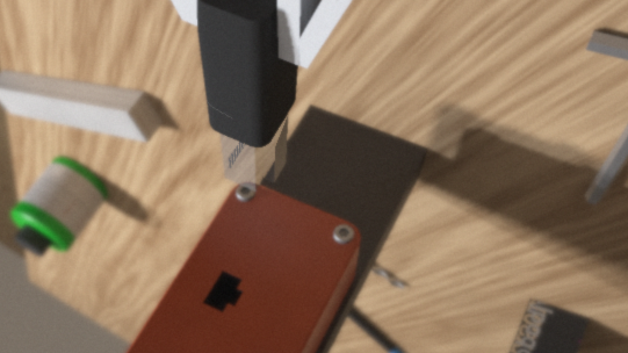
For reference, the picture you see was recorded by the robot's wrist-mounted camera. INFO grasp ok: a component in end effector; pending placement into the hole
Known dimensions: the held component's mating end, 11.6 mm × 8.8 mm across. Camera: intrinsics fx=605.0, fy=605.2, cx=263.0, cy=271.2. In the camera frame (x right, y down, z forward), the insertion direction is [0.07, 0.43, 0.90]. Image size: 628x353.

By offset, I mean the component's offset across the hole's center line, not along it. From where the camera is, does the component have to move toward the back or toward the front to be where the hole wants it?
back
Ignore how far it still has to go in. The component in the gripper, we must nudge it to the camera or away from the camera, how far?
Away from the camera, 7 mm.
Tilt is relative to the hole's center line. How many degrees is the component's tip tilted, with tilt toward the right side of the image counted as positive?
-3.5°
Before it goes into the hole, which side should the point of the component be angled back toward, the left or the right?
It should be angled back toward the right.
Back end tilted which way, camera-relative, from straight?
Toward the camera.
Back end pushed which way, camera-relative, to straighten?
Away from the camera.
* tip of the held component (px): (254, 162)
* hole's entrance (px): (222, 291)
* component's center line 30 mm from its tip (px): (251, 44)
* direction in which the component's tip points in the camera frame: [0.00, 0.41, 0.91]
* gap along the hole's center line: 0.070 m
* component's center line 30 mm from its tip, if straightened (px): (237, 42)
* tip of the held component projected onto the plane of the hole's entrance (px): (273, 302)
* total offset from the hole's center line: 0.016 m
